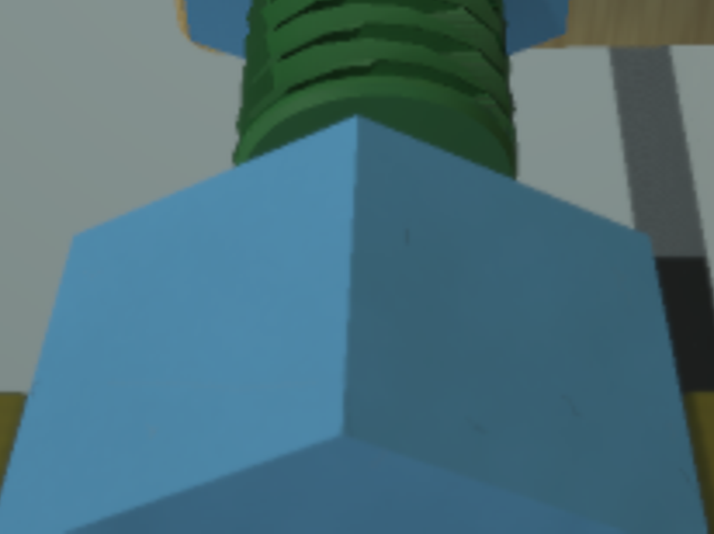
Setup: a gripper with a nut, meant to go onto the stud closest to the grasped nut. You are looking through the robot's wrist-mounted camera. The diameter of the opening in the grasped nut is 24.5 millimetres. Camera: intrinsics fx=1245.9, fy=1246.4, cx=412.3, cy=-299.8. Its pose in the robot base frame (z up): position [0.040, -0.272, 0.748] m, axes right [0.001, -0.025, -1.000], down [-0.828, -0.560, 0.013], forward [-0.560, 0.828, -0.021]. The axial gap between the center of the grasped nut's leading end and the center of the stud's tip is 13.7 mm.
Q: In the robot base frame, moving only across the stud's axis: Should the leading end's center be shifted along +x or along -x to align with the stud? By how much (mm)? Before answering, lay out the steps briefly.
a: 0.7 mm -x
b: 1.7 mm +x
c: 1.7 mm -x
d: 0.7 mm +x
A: Move right ≈ 0.9 mm, along [-0.02, 0.00, -1.00]
Move to the far side ≈ 1.7 mm, along [-1.00, 0.00, 0.02]
x: 0.9 × -0.02 + 1.7 × -1.0 = -1.7 mm
Answer: c
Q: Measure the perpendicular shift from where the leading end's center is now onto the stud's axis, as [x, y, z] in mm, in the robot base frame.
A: [-1.7, 0.0, -0.9]
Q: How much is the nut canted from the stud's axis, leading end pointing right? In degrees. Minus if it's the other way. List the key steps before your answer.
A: Leading end at (364, 337)
10 mm back along its center line: (359, 481)
If it were straight, that would be at (363, 489)
The difference has a component of 4.1 px left
At about 15.55 px/mm, that's 4.1 / 15.55 = 0.3 mm
Its tail end leans asin(0.3 / 10) = 2° that way, so its leading end points right
Answer: 2
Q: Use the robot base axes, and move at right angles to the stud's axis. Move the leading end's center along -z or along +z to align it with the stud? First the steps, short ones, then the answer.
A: Move right ≈ 0.9 mm, along [-0.02, 0.00, -1.00]
Move to the far side ≈ 1.7 mm, along [-1.00, 0.00, 0.02]
z: 0.9 × -1.0 + 1.7 × 0.02 = -0.9 mm
Answer: -z
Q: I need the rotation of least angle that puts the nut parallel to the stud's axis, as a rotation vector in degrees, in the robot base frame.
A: [1, 0, -6]
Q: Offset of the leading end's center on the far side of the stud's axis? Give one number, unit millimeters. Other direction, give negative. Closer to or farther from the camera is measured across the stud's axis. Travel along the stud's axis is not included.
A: -1.7
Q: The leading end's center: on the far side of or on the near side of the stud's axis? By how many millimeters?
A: Near side, 1.7 mm
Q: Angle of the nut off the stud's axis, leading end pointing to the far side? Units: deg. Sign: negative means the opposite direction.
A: 6
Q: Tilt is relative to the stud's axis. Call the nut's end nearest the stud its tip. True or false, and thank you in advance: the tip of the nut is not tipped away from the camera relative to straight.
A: False
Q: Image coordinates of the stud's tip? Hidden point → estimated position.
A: (377, 182)
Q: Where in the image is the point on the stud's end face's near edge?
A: (378, 95)
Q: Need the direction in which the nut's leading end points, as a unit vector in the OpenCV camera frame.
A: [0.00, -0.47, 0.88]
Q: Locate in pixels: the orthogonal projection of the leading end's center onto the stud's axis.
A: (377, 350)
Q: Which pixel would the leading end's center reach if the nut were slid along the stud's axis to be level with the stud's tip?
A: (365, 169)
